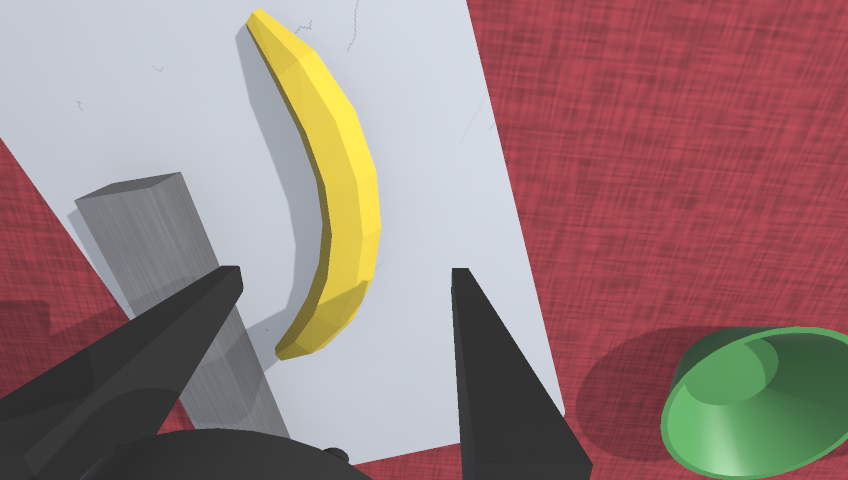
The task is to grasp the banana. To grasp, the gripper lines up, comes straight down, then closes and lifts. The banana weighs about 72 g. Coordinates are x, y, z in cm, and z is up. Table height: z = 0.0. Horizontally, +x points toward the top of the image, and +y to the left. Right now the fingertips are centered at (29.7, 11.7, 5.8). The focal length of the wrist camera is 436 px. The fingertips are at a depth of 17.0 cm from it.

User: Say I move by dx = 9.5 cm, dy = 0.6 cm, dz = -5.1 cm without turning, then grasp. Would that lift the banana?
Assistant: No

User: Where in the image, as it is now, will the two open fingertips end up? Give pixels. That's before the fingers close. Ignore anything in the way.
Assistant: (235, 10) and (437, 11)

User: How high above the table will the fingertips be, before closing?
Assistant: 0.8 cm
